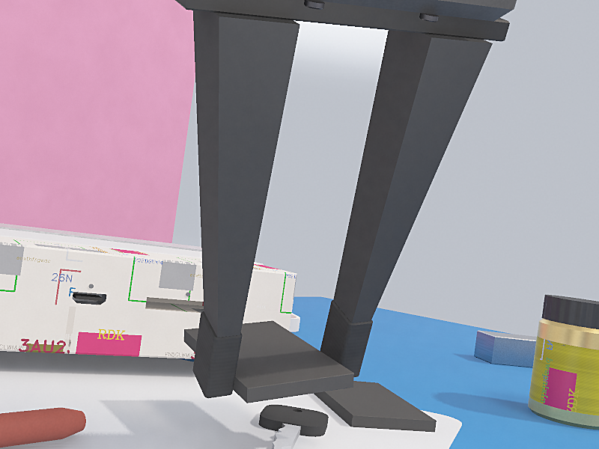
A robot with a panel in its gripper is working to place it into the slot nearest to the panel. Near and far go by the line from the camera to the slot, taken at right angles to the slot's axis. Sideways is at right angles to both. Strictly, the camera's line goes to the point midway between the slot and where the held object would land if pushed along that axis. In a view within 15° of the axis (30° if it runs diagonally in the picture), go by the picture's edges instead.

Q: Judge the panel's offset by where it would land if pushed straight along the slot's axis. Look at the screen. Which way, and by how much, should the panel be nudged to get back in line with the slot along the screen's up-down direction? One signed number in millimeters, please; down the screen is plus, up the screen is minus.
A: -1.2 mm
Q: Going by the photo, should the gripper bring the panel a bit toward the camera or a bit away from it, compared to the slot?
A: A bit toward the camera, 1.6 mm.
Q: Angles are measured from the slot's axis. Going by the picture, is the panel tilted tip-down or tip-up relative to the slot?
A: tip-up
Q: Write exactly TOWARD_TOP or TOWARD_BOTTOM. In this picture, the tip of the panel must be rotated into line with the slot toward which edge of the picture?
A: TOWARD_BOTTOM
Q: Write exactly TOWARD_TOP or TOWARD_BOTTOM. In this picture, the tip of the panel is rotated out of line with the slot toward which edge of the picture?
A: TOWARD_TOP
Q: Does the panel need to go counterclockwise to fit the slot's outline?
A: No
